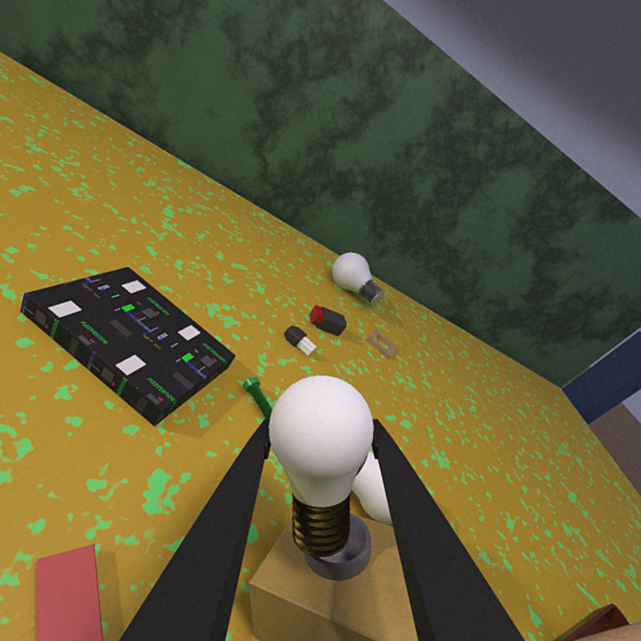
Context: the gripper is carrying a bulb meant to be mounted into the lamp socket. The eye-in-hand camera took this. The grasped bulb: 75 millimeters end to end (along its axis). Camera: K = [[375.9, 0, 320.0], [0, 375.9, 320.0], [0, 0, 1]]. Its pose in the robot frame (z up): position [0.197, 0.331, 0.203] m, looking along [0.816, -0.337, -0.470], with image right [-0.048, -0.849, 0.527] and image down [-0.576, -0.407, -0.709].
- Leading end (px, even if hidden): (321, 534)
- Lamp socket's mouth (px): (337, 536)
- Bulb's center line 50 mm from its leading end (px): (321, 435)
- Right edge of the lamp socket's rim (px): (365, 536)
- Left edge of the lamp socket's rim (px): (308, 537)
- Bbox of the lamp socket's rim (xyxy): [308, 514, 366, 562]
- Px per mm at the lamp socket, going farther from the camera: 1.8
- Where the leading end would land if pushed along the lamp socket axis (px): (321, 548)
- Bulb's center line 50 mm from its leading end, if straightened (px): (317, 437)
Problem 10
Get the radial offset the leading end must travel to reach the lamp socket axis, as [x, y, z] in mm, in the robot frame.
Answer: [5.7, -7.4, 2.4]
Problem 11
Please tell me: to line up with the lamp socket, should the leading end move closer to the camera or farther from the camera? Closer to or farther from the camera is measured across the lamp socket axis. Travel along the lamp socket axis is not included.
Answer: Farther
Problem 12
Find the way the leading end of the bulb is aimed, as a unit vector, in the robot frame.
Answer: [-0.36, -0.48, -0.80]
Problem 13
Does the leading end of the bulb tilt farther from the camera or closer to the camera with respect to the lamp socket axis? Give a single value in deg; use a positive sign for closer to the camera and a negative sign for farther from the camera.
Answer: +1
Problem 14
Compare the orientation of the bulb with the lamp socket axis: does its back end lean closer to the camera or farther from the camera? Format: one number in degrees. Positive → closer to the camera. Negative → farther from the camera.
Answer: -1
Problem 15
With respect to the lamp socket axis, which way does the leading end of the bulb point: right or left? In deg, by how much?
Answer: Left, 2°
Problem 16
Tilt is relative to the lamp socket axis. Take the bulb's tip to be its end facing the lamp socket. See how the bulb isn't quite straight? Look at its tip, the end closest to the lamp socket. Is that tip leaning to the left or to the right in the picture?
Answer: Left
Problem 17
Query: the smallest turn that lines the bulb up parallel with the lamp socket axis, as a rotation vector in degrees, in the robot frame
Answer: [-2, -1, 1]
